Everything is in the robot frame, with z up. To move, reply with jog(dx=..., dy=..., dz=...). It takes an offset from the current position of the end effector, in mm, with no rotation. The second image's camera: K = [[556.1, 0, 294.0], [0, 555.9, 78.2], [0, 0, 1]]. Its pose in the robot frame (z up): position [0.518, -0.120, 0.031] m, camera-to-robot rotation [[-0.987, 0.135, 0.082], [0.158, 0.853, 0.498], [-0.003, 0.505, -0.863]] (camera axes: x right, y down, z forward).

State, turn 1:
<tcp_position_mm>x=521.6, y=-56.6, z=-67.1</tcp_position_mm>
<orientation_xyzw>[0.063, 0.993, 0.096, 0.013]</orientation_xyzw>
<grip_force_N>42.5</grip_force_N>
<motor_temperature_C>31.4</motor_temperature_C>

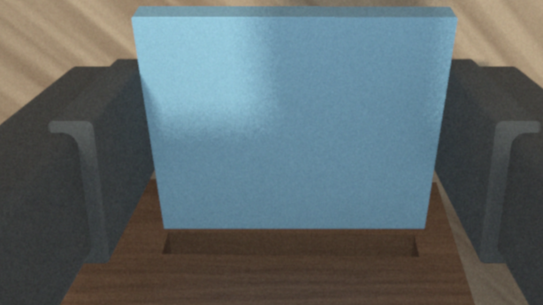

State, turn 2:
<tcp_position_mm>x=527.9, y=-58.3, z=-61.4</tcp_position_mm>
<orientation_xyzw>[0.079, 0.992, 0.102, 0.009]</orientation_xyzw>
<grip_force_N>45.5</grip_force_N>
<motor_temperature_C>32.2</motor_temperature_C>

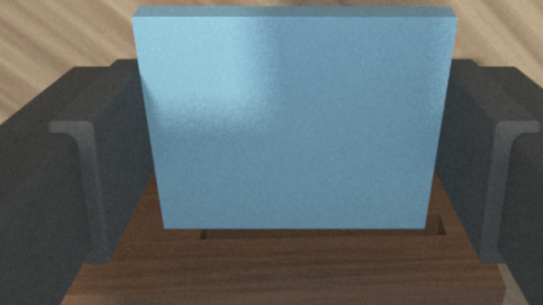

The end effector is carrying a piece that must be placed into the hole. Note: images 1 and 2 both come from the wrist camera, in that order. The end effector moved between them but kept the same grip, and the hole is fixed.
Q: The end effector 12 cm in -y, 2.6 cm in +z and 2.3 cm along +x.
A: jog(dx=23.0, dy=-120.0, dz=26.0)
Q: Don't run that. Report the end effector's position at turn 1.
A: x=521.6, y=-56.6, z=-67.1
